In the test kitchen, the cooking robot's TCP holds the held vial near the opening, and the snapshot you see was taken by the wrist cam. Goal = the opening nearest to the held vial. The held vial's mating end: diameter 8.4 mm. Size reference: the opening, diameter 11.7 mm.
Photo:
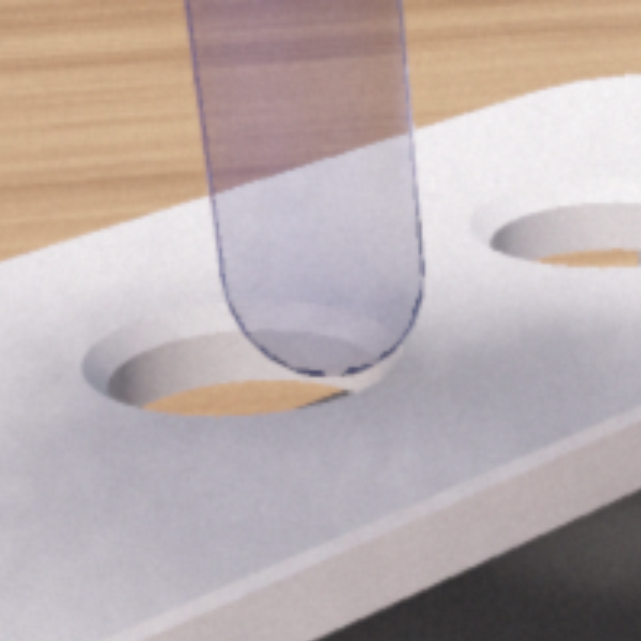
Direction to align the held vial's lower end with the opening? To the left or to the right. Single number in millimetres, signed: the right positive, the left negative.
-3.7

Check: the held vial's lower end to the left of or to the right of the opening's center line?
right
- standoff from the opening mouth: 0.2 mm

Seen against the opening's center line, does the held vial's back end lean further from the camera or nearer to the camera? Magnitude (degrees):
0°

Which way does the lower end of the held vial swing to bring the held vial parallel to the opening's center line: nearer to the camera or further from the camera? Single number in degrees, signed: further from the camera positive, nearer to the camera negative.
0
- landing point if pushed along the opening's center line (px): (333, 373)
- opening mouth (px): (242, 355)
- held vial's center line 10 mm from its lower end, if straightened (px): (306, 121)
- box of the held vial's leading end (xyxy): [288, 353, 378, 386]
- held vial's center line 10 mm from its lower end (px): (306, 121)
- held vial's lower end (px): (333, 369)

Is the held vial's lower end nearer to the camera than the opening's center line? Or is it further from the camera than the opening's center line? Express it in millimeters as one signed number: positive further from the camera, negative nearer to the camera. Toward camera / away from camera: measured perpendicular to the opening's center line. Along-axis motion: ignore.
-2.7
